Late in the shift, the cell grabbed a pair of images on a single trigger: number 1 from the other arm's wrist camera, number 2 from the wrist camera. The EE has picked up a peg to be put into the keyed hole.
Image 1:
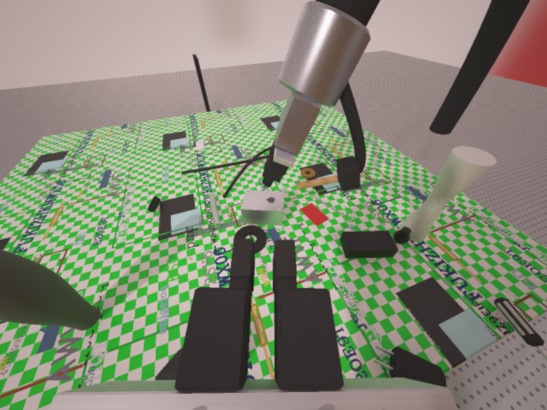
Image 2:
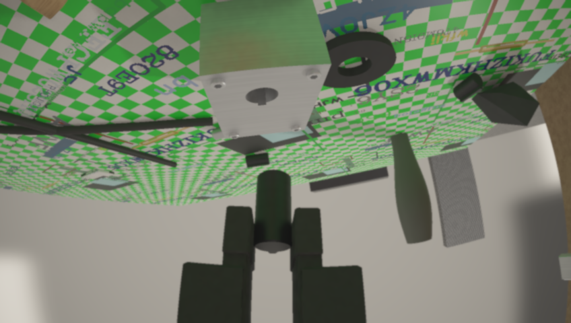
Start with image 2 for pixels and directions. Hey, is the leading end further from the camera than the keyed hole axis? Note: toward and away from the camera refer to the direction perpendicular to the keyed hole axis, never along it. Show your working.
Image 2: leading end at (274, 177), keyed hole at (262, 95)
Image 1: leading end at (267, 184), keyed hole at (271, 199)
Let g be the gap along the axis, d the offset away from image 2's camera, and s the offset to the right in image 2
s ≈ 0.5 mm
In image 2 it looks 30.8 mm out along the axis: 0.89 g + 0.46 d = 30.8
In image 1 it looks -5.6 mm across the axis (right is positive): -1.0 d - 0.06 s = -5.6
Solving: g = 31.7 mm, d = 5.6 mm
So: Yes
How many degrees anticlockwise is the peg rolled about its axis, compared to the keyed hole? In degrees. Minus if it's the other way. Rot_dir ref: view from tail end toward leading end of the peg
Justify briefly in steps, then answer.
Across its leading end, its midline runs from (258, 177) to (289, 178)
Matched to the keyed hole, that would run from (258, 177) to (289, 178)
So it's rolled about 0°
So: 0
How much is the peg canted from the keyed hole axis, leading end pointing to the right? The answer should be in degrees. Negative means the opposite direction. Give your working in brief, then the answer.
Leading end at (274, 177)
20 mm back along its center line: (273, 227)
If it were straight, that would be at (281, 230)
The difference has a component of 7.6 px to the left
At about 2.82 px/mm, that's 7.6 / 2.82 = 2.7 mm
Its tail end leans asin(2.7 / 20) = 8° that way, so its leading end points to the right
So: 8
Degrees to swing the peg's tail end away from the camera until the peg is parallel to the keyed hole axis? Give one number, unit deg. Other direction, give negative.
22
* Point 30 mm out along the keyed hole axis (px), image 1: (270, 185)
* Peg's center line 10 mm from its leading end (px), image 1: (269, 179)
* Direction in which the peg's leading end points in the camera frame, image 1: [-0.36, 0.73, 0.58]
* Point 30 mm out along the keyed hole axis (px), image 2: (271, 170)
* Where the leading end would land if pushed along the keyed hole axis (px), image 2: (264, 101)
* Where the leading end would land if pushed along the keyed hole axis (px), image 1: (267, 200)
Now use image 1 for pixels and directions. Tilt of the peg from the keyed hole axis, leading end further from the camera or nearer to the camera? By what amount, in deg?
7 degrees nearer
